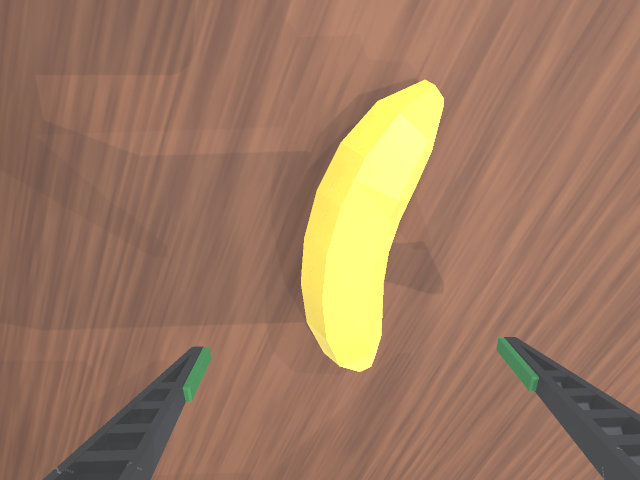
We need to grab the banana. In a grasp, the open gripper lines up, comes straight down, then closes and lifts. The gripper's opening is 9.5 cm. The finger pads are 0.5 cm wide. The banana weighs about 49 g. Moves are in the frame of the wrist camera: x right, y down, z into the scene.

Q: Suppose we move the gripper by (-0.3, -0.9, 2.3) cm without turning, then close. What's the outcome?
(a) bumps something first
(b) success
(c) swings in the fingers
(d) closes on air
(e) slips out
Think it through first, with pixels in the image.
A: Open fingertips: (222, 310) and (458, 303)
Their height above the table: 0.5 cm
Way in: clear.
The fingers overlap it by 2.0 cm from their tips.
Width at the pads: 2.8 cm
Once gripped, the pads press on it head-on.
Weight: about 49 g
Center of mass: (358, 246), 2.9 cm horizontally from the middle of where it's gripped
The pads can hold that.
Answer: b
